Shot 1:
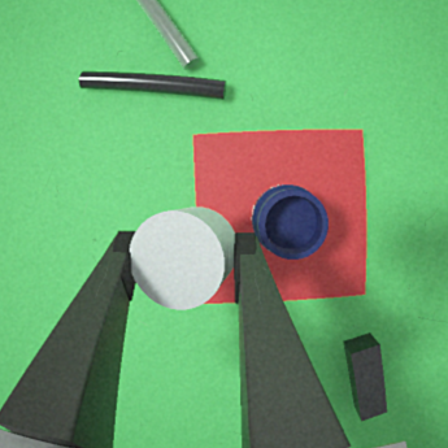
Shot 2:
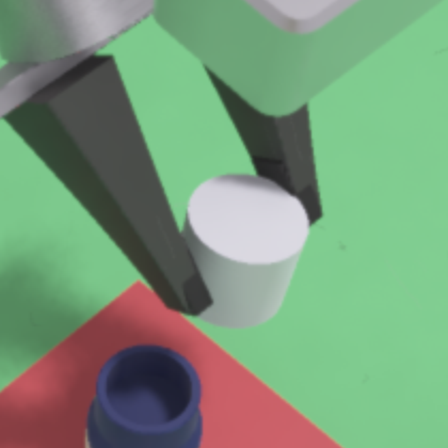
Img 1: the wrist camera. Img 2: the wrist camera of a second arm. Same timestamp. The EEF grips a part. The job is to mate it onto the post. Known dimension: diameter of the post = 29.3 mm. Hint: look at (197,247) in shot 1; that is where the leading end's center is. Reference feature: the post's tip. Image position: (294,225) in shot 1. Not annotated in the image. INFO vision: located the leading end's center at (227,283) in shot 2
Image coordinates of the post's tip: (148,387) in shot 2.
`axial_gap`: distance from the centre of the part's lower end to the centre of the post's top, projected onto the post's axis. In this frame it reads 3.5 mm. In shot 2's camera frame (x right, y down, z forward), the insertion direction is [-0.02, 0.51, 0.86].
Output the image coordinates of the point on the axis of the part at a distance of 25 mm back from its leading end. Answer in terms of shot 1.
(177,260)
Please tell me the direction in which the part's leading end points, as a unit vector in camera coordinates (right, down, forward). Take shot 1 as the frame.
[0.17, -0.07, 0.98]
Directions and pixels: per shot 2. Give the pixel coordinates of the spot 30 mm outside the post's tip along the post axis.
(155,327)
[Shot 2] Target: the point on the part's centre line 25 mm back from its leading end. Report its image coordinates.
(246,224)
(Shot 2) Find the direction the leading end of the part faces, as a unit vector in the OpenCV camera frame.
[-0.12, 0.58, 0.81]
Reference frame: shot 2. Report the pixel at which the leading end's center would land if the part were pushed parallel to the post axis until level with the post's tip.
(225,290)
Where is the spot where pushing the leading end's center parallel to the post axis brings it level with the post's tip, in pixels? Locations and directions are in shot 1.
(198,246)
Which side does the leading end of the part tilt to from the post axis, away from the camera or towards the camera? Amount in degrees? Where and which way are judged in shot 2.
Towards, 6 degrees
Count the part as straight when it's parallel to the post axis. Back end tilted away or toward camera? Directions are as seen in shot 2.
away
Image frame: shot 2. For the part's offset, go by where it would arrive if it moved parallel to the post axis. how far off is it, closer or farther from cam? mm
farther, 36.3 mm
